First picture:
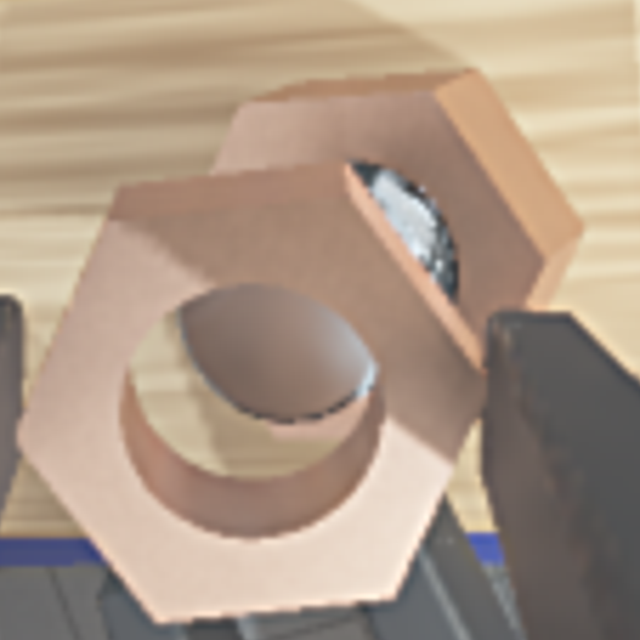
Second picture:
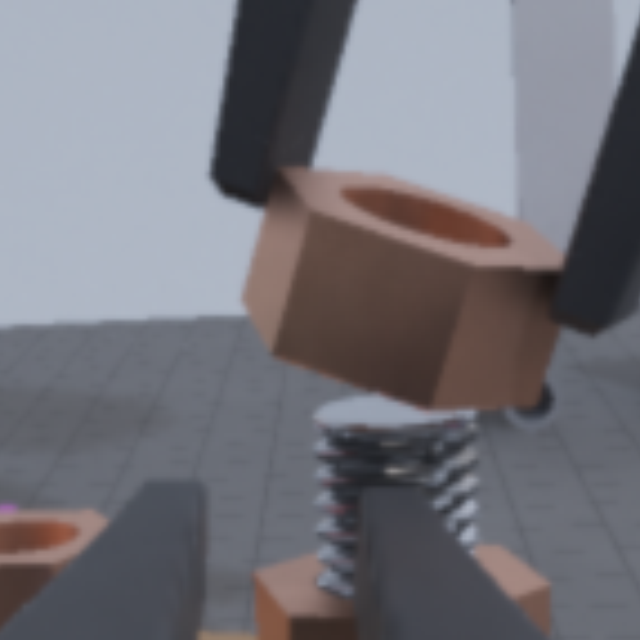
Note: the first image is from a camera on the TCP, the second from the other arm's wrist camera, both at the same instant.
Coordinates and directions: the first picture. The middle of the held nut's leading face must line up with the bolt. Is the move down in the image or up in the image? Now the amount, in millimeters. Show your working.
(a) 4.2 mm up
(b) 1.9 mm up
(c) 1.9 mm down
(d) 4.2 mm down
Leading end at [253, 361], bolt at [280, 315]
Gap along the axis ≈ 5.5 mm
Pushed straight on, it lands at [280, 343]
Its miss has a component of 27.3 px down in the image
Scale that way ≈ 14.26 px/mm
Offset = 27.3 / 14.26 = 1.9 mm
So: b
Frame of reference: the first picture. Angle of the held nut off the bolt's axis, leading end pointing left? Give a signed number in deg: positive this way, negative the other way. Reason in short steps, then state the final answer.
Leading end at [253, 361]
10 mm back along its center line: [252, 398]
If it were straight, that would be at [200, 396]
The difference has a component of 48.9 px right
At about 15.0 px/mm, that's 48.9 / 15.0 = 3.3 mm
Its back end leans asin(3.3 / 10) = 19° that way, so its leading end points left
So: +19
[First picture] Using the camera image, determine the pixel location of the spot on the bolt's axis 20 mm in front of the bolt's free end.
[174, 383]
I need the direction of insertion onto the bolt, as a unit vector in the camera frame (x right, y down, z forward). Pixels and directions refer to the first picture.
[0.32, -0.23, 0.92]
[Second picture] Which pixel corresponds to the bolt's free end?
[394, 409]
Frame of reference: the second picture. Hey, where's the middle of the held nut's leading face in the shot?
[385, 354]
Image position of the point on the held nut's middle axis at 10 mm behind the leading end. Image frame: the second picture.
[415, 253]
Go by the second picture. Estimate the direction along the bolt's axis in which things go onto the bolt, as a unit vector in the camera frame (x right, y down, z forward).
[0.04, 0.96, 0.26]
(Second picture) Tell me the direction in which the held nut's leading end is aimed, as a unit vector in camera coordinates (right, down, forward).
[-0.26, 0.89, 0.37]
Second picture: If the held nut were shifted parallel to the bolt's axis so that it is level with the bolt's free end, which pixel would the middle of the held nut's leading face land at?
[387, 413]
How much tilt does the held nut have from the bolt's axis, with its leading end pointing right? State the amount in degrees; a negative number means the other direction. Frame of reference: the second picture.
-18
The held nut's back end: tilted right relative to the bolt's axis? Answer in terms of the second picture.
Yes
